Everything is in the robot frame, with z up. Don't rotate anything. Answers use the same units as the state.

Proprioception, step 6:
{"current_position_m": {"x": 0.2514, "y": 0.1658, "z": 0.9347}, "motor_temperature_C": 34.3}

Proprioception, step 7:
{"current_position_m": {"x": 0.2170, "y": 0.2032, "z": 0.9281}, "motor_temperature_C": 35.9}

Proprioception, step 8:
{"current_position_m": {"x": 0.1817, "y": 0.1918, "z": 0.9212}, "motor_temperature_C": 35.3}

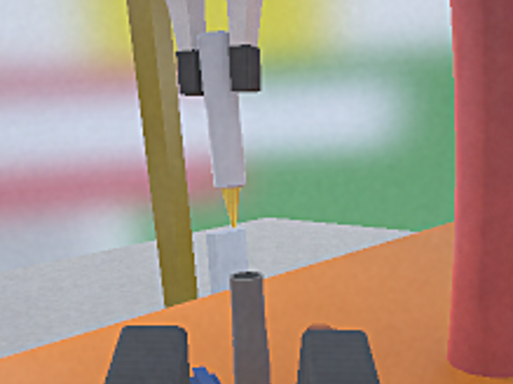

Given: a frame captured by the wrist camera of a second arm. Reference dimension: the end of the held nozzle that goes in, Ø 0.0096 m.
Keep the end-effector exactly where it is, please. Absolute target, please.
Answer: {"x": 0.1817, "y": 0.1918, "z": 0.9212}
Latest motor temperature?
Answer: 35.3 C
